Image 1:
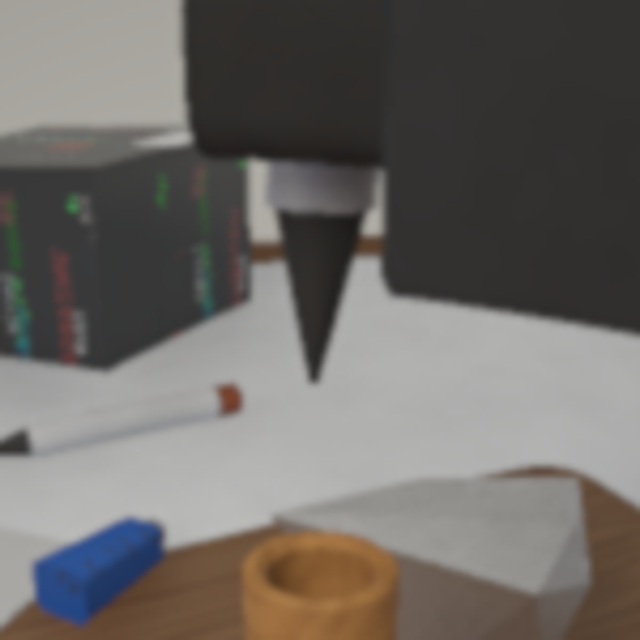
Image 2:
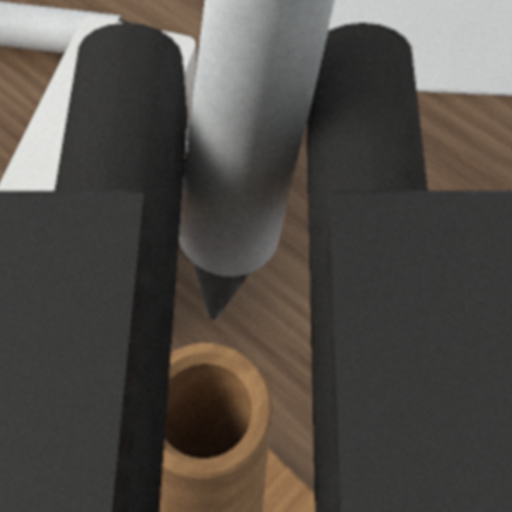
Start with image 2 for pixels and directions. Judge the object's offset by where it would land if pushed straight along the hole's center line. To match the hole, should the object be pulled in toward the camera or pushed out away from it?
Pulled in
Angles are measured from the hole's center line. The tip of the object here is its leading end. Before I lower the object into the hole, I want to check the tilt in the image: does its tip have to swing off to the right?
Yes
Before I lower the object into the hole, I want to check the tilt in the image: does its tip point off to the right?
No
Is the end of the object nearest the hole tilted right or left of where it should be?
left
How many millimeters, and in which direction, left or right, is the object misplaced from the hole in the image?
0.9 mm, right
